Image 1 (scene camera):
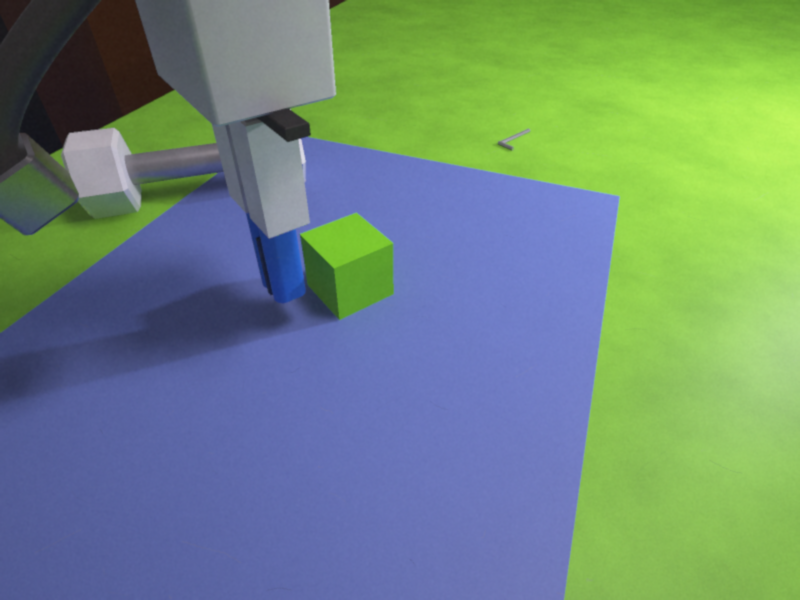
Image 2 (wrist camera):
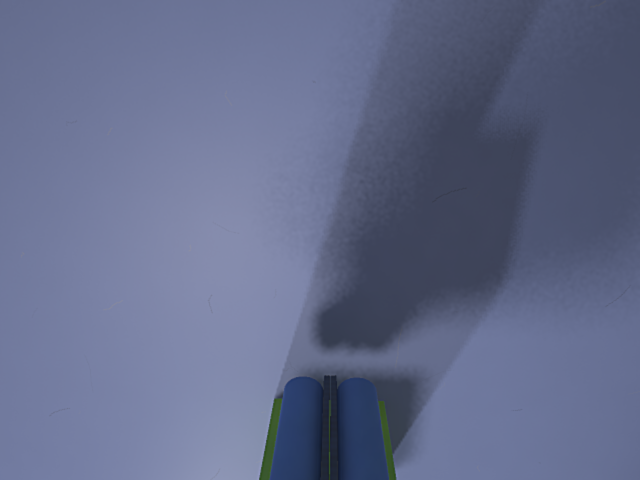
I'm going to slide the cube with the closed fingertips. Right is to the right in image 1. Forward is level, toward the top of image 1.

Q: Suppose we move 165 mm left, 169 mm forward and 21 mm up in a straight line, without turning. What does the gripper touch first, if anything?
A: The dumbbell
